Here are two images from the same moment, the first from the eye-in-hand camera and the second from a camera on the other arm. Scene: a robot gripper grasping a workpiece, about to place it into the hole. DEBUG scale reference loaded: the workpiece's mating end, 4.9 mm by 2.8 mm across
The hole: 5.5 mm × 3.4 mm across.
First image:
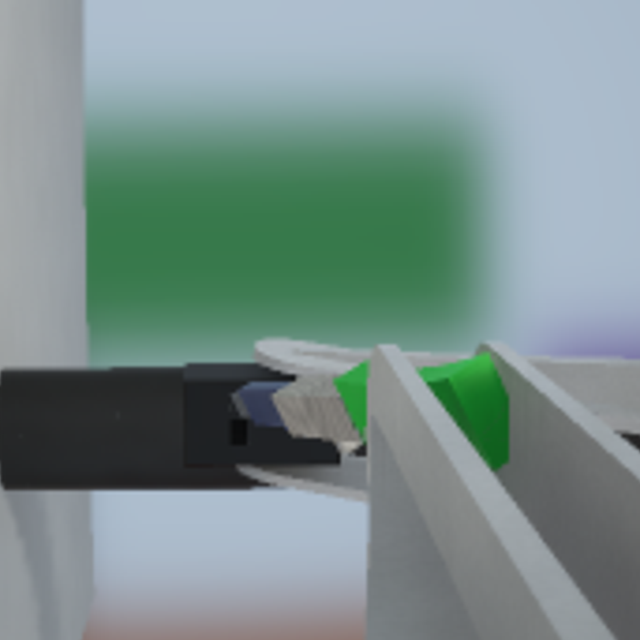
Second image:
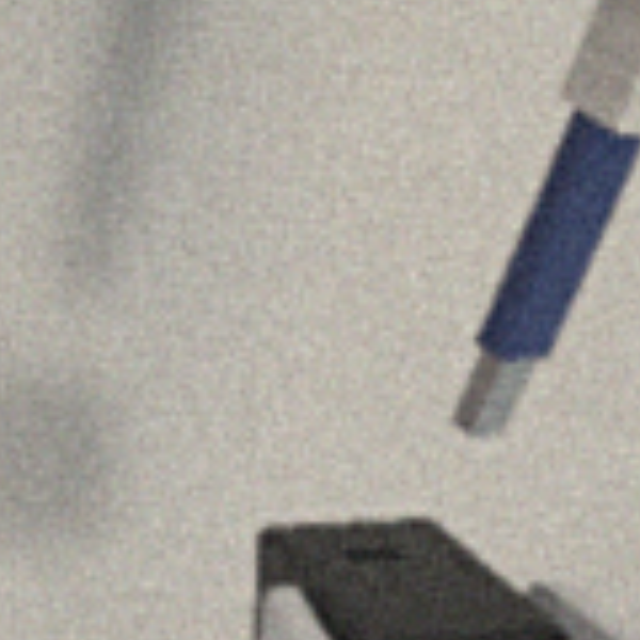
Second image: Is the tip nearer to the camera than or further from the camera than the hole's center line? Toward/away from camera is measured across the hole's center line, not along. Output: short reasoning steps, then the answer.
The second image: tip at (476, 428), hole at (371, 554)
The first image: tip at (241, 402), hole at (238, 431)
Let g be the gap along the axis, d the offset away from the second image's camera, and s the offset to the right in the second image
s ≈ 8.9 mm
In the second image it looks 11.9 mm out along the axis: 0.95 g + 0.31 d - 0.01 s = 11.9
In the first image it looks 1.0 mm across the axis (right is positive): -0.91 d + 0.41 s = 1.0
Solving: g = 11.7 mm, d = 2.9 mm
Answer: Further
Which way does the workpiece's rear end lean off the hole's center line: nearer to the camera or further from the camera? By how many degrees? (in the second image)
11° nearer
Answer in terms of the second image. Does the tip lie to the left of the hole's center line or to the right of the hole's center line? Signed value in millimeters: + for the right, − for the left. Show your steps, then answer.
Tip at (476, 428), hole at (371, 554)
Gap along the axis ≈ 11.6 mm
Pushed straight in, it lands at (467, 550)
Its miss has a component of 95.9 px to the right
Scale that way ≈ 10.82 px/mm
Offset = 95.9 / 10.82 = 8.9 mm
Answer: 8.9
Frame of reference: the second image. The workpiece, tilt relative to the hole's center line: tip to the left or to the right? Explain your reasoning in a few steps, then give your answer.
Tip at (476, 428)
30 mm back along its center line: (607, 129)
If it were straight, that would be at (492, 96)
The difference has a component of 113.0 px to the right
At about 11.48 px/mm, that's 113.0 / 11.48 = 9.8 mm
Its rear end leans asin(9.8 / 30) = 19° that way, so its tip points to the left
Answer: Left
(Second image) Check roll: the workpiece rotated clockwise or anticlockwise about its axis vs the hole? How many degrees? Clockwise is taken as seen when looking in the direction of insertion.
Unclear from this view: probably between 2° anticlockwise and 39° anticlockwise. A closer look or another angle would help.
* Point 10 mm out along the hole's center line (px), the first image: (238, 446)
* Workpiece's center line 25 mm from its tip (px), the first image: (285, 404)
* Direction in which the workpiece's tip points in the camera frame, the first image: [-0.27, 0.14, 0.95]
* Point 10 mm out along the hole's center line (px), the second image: (377, 448)
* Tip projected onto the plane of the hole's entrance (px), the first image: (240, 387)
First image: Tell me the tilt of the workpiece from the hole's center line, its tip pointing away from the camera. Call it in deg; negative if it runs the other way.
14
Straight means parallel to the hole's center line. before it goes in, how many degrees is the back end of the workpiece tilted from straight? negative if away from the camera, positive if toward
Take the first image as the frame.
+14°
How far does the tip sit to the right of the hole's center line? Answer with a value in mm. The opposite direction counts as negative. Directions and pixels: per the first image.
1.0
